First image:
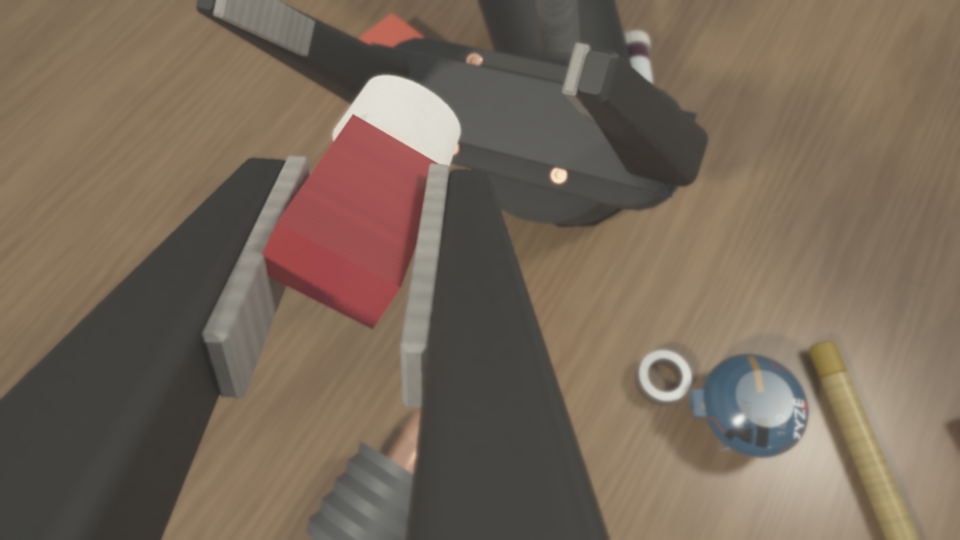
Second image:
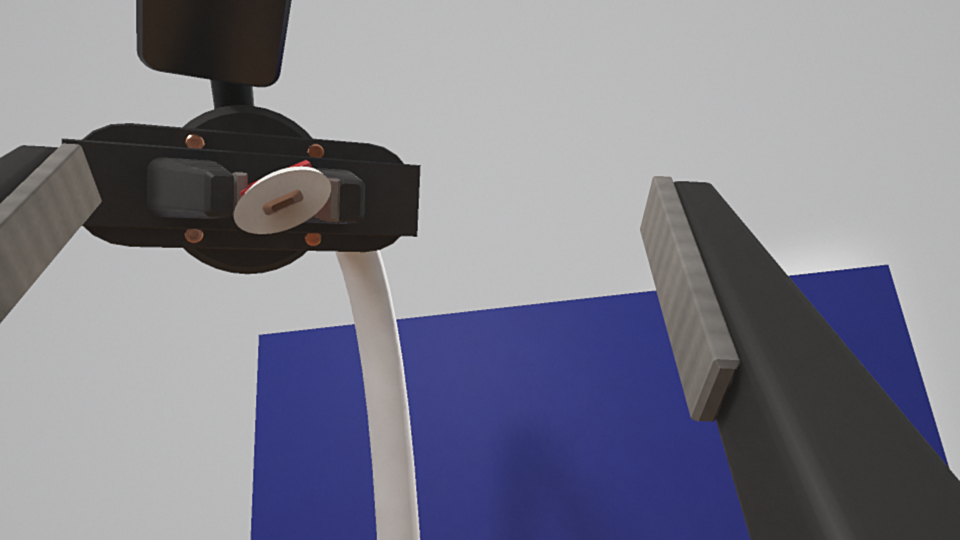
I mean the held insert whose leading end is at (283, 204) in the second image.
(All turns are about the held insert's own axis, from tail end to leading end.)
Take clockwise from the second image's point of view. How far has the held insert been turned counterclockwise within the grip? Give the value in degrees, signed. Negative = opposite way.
28

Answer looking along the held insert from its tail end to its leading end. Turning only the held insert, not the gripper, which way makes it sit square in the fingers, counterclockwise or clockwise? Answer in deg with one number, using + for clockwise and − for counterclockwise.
-28

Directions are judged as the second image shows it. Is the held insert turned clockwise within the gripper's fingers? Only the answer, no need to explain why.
no

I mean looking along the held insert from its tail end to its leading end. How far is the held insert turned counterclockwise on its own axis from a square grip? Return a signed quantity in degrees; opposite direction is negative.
-28
